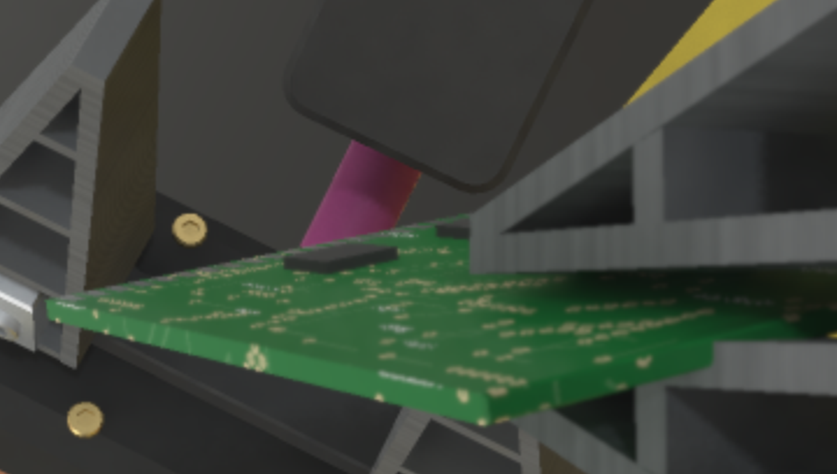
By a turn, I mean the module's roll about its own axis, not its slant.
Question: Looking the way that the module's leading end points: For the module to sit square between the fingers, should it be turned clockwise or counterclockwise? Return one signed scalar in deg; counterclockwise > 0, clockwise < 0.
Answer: -11

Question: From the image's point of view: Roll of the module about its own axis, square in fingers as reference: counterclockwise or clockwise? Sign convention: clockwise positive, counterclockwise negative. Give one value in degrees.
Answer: -11
